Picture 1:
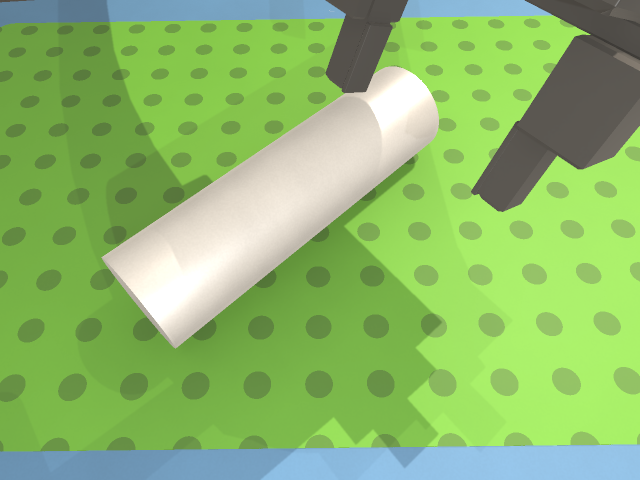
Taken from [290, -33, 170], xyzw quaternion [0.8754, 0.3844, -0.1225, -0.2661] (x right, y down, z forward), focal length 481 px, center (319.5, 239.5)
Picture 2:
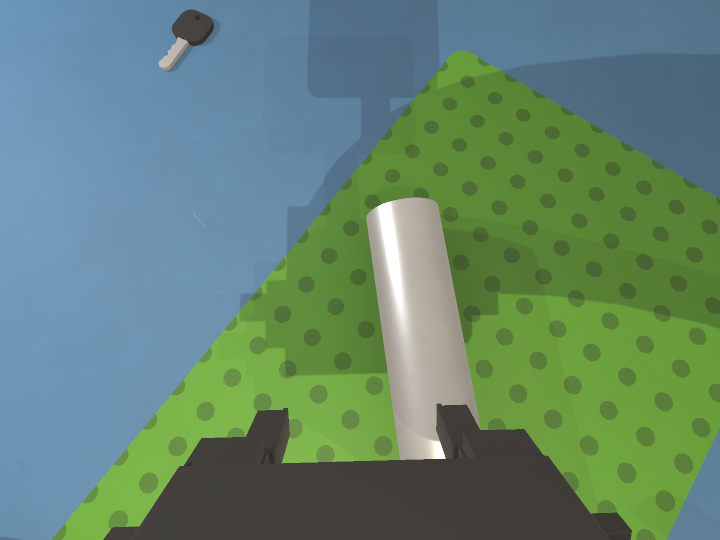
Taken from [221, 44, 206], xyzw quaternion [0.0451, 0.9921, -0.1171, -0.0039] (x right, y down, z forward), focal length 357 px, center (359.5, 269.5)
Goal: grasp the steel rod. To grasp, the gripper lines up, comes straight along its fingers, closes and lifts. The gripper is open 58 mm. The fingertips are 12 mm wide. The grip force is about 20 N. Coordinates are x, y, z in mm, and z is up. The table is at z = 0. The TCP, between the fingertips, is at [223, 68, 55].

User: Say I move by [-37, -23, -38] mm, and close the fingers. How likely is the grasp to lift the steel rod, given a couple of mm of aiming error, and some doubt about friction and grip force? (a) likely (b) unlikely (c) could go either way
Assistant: c

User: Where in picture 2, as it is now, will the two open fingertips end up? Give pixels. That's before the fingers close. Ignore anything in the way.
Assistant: [373, 353] and [486, 350]

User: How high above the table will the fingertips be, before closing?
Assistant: 17 mm
